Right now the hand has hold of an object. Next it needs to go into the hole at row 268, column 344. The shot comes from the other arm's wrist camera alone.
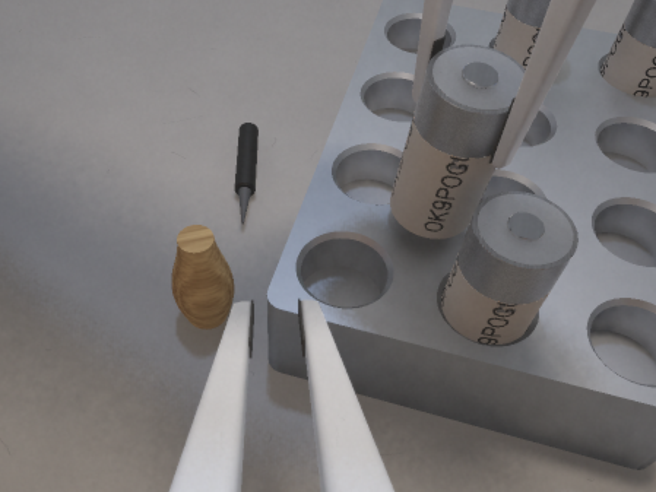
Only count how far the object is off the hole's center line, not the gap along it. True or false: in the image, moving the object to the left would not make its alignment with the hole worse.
True
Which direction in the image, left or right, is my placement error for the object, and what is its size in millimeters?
Right, 27 mm
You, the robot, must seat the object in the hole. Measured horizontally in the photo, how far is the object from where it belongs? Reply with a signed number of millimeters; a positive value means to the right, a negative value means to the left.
+27 mm
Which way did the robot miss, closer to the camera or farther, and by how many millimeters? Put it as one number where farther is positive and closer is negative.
+34 mm
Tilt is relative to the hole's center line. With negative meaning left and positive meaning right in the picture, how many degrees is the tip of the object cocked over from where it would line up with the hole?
-3°
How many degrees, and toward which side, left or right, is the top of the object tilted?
3 degrees, right
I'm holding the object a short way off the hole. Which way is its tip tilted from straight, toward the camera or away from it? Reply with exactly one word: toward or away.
away
